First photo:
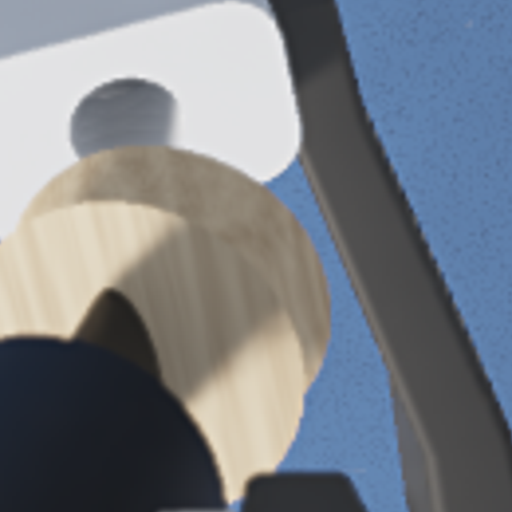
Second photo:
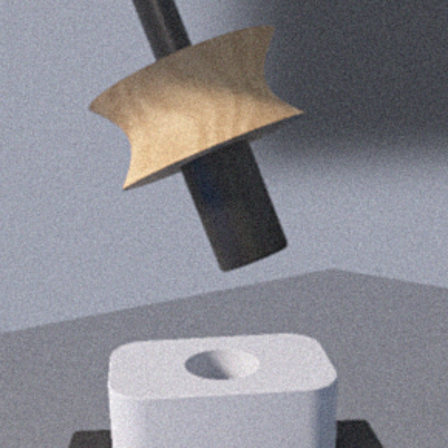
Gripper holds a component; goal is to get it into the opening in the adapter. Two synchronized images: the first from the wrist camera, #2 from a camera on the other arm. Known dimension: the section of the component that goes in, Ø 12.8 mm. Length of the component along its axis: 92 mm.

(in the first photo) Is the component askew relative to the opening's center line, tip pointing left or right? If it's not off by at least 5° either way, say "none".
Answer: right

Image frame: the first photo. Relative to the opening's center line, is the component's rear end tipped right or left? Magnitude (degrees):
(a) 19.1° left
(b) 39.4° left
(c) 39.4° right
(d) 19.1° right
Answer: a

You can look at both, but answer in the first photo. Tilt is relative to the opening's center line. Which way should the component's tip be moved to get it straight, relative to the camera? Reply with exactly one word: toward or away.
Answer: toward

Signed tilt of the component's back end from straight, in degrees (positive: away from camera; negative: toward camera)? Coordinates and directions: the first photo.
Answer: -14.4°

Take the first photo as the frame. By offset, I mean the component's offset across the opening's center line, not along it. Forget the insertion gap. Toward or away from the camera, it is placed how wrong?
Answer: Too far away from the camera

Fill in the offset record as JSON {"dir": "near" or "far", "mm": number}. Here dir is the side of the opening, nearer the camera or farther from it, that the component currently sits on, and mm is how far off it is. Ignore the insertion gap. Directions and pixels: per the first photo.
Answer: {"dir": "far", "mm": 2.0}
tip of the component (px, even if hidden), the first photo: [207, 222]
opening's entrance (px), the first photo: [126, 128]
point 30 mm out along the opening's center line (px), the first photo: [162, 270]
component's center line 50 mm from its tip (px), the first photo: [82, 443]
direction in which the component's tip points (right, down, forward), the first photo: [0.36, -0.37, 0.86]
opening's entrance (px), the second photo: [221, 363]
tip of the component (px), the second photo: [255, 259]
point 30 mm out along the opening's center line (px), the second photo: [218, 205]
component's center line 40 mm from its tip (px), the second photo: [169, 41]
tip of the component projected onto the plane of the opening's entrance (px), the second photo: [255, 366]
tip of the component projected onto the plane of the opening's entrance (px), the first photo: [179, 129]

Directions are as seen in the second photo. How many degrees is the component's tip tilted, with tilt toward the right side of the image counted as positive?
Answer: 20.8°

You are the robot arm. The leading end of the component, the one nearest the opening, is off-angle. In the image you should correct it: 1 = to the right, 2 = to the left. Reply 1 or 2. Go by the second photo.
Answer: 2
